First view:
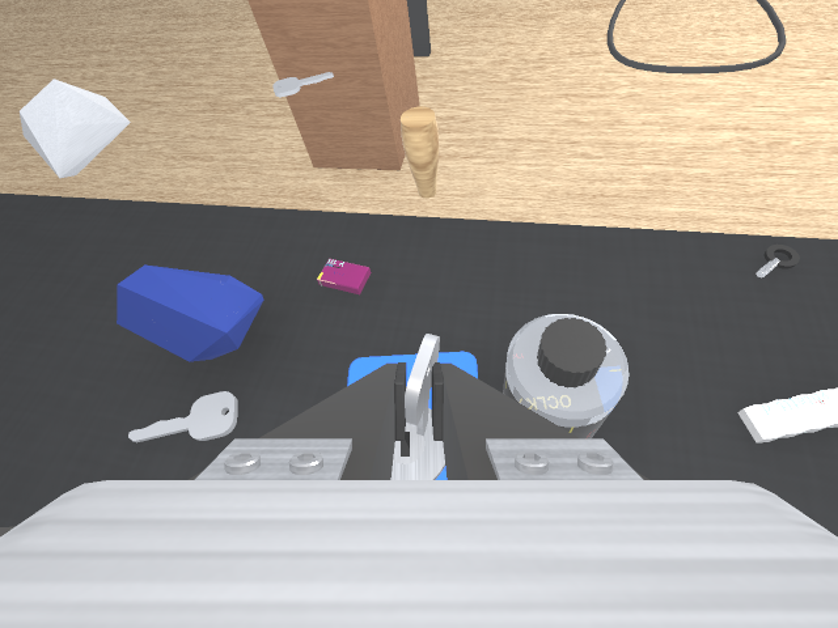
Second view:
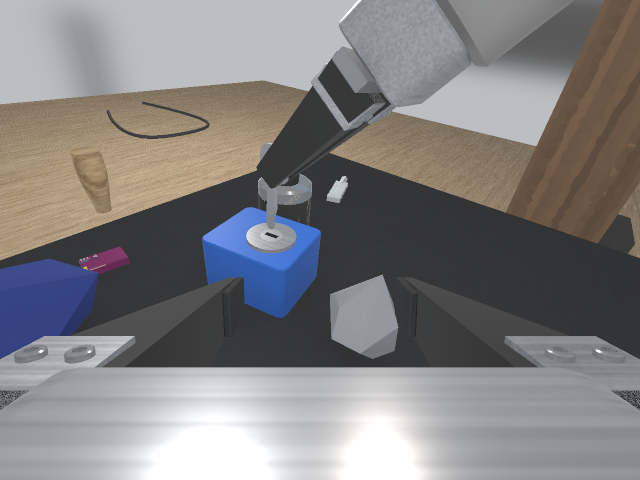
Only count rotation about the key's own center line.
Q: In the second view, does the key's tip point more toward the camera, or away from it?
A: Away
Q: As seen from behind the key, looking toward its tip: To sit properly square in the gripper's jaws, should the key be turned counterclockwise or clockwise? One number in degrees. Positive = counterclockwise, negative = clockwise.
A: 17.2
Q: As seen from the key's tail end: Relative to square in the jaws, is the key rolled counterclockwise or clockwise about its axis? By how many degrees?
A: Clockwise, 17.2°
